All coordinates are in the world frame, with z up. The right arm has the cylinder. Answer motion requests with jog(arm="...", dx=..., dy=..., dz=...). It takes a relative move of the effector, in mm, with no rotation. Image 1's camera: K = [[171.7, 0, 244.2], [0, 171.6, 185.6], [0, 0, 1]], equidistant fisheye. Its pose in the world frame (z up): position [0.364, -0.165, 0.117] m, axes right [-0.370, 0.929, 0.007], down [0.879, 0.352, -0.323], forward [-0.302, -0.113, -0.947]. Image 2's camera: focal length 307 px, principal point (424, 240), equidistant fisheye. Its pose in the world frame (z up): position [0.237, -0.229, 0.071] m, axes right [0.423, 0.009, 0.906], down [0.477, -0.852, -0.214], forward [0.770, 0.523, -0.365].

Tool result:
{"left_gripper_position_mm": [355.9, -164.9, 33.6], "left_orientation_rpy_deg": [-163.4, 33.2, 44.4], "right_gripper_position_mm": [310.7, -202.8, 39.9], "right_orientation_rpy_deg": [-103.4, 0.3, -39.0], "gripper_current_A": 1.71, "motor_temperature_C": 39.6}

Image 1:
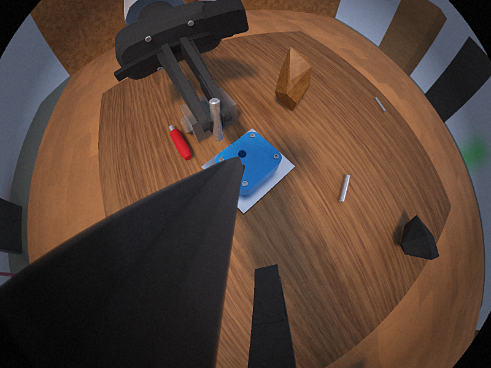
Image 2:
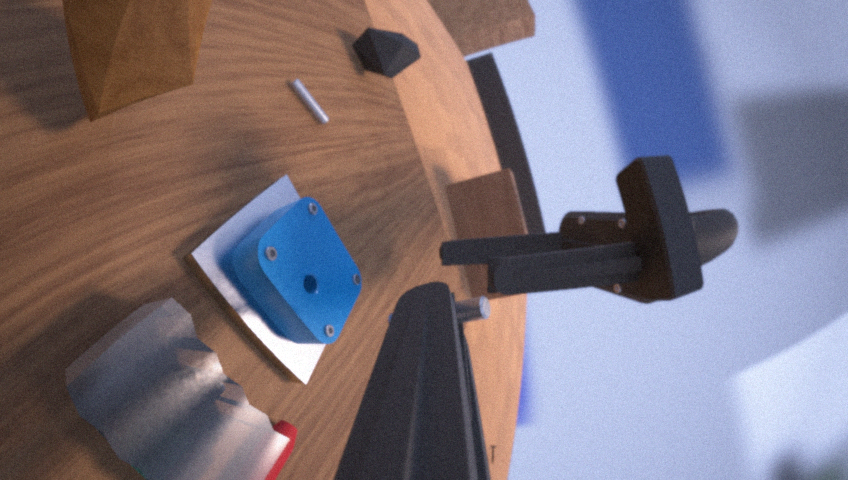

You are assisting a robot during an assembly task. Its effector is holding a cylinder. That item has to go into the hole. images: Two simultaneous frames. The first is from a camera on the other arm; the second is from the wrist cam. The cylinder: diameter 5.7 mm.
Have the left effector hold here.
jog(arm="left", dx=0.0, dy=0.0, dz=0.0)
